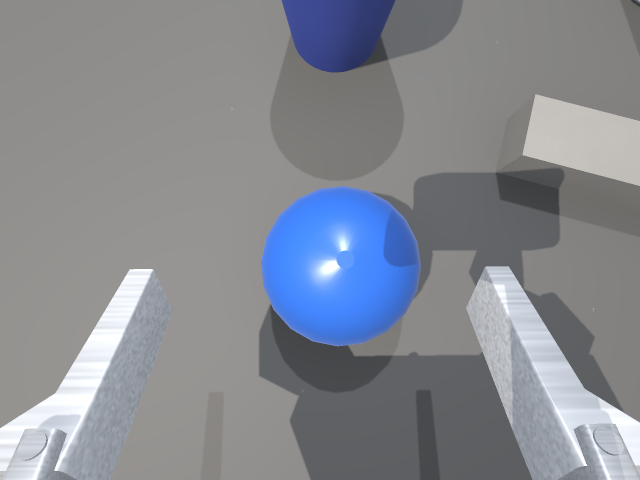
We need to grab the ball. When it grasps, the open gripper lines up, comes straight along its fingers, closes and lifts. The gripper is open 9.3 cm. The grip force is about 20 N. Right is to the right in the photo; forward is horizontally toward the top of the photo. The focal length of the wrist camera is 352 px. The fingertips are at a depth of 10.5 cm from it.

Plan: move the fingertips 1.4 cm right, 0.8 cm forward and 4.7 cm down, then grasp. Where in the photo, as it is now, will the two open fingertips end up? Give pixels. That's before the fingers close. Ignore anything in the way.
(245, 270) and (459, 269)

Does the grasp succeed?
Yes.
